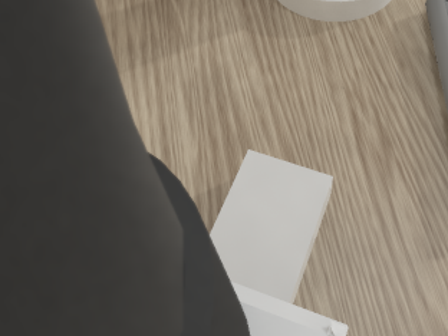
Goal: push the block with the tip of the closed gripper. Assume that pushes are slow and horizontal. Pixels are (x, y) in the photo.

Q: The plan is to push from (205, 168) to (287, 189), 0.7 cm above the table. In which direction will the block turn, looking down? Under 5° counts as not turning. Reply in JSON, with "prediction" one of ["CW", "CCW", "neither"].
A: {"prediction": "CW"}
